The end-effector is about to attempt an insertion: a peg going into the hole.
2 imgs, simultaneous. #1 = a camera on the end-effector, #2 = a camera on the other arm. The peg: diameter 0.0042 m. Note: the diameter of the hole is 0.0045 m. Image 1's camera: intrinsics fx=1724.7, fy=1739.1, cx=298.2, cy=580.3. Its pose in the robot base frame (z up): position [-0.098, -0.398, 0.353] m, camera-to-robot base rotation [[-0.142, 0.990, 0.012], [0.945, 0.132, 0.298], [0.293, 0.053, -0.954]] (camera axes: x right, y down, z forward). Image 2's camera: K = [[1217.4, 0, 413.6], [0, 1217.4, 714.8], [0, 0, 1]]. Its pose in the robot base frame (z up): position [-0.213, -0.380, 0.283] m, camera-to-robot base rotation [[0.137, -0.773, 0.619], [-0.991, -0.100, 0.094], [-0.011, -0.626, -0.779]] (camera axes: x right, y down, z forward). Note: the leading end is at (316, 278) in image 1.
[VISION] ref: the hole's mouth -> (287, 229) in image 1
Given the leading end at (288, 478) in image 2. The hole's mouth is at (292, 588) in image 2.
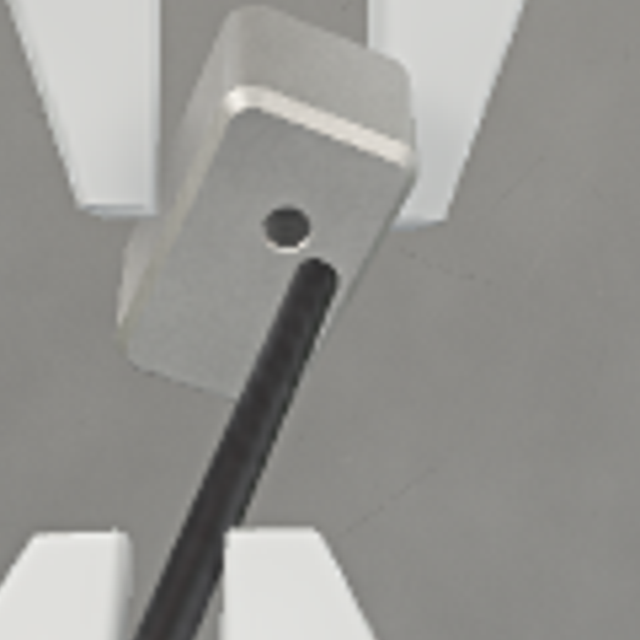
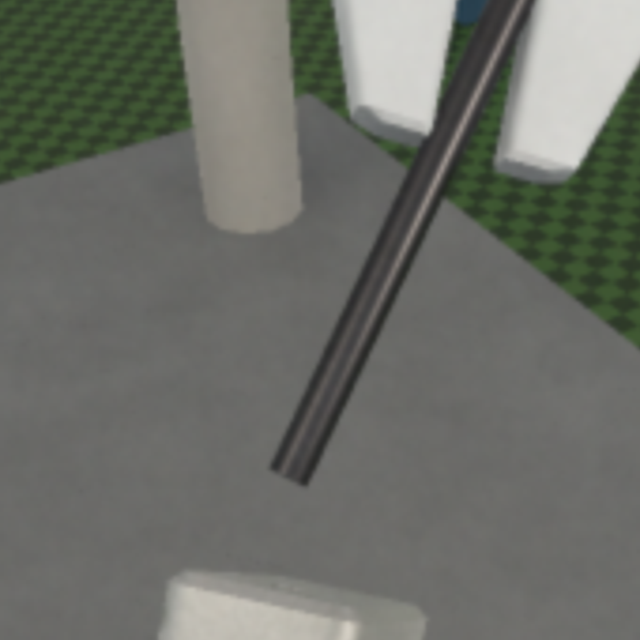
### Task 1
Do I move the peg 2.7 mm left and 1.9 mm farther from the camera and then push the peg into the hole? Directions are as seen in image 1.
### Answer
No. Tilt the peg's rear end 14.4° right, pivoting on its leading end. Then make that move, and guide it straight in.
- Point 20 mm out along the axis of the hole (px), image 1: (285, 361)
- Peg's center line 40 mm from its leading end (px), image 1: (185, 588)
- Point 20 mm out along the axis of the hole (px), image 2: (331, 389)
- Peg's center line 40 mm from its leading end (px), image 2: (467, 95)
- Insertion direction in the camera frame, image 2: [-0.20, 0.97, 0.13]
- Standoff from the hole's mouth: 10.6 mm
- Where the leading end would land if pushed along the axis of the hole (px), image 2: (267, 584)
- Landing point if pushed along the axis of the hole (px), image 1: (315, 211)
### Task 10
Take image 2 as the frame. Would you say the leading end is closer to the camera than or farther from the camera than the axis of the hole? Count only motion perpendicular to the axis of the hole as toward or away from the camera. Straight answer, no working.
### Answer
Closer
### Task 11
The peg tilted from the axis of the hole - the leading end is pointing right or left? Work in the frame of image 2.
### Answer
Left
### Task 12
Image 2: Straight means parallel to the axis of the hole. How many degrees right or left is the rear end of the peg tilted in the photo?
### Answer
14.3° right.
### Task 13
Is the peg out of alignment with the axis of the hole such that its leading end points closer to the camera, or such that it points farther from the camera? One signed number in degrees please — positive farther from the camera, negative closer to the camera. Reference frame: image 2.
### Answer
-1.3
